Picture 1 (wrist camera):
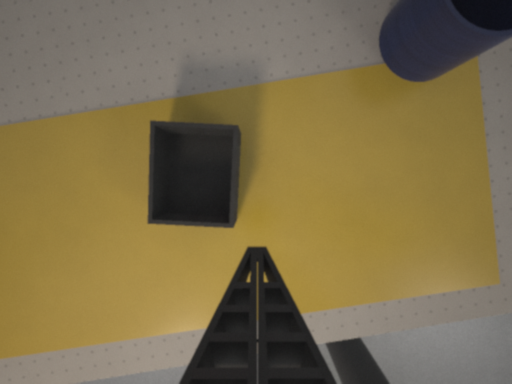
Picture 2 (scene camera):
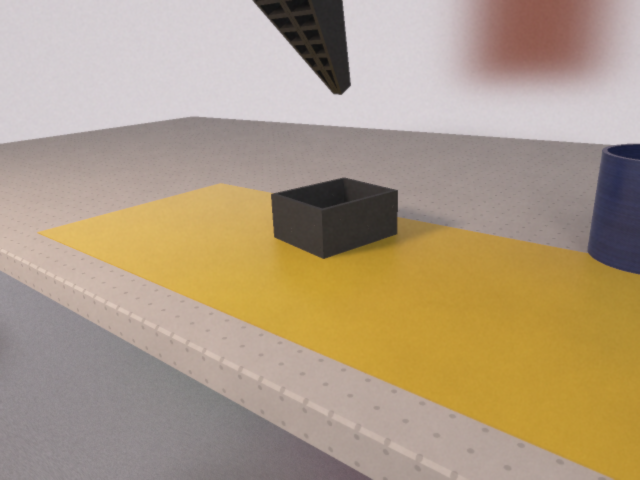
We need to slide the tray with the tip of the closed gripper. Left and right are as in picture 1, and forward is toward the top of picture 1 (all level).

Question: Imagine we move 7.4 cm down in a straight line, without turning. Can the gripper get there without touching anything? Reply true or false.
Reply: true
